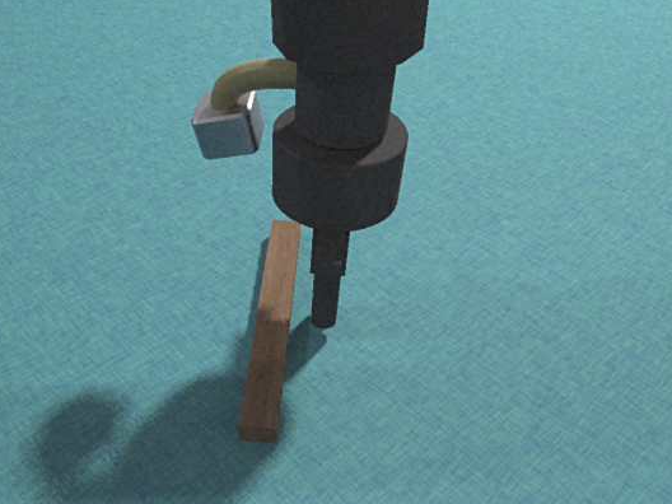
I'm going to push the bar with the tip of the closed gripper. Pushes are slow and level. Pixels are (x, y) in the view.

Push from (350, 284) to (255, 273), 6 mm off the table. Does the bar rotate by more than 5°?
Yes.
